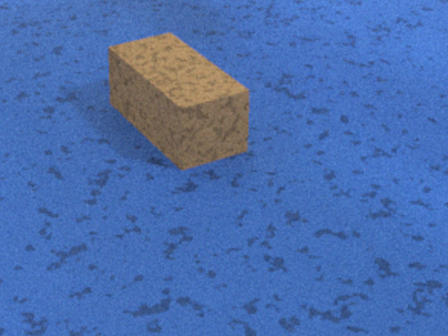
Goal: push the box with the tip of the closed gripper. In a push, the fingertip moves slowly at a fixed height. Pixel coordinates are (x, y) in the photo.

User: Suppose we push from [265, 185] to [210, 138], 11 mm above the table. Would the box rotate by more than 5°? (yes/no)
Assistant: no
